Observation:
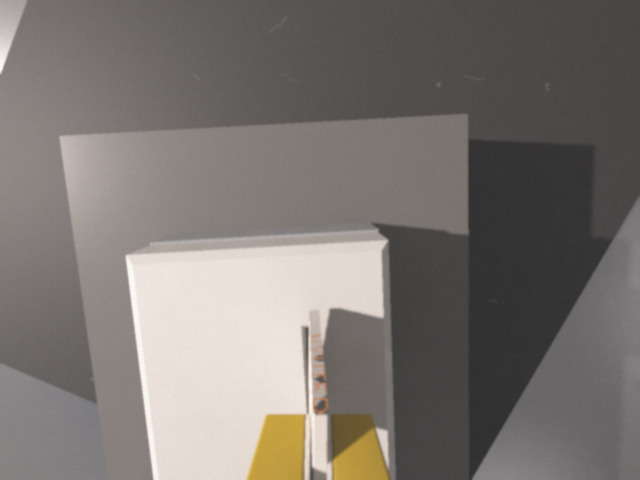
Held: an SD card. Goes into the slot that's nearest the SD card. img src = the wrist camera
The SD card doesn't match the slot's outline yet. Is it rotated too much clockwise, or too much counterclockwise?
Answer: It's rotated too much clockwise.
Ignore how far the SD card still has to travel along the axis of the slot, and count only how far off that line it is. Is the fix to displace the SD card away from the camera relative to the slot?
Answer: Yes
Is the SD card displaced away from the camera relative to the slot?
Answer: No
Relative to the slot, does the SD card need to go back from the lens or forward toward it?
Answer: Back from the lens, 5.5 mm.
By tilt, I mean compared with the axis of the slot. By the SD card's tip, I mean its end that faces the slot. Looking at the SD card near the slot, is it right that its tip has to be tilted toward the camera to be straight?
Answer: No
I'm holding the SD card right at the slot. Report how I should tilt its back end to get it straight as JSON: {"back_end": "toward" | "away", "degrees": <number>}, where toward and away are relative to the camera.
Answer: {"back_end": "toward", "degrees": 8}
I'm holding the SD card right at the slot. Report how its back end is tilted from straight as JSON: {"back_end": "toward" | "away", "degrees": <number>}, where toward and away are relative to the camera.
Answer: {"back_end": "away", "degrees": 8}
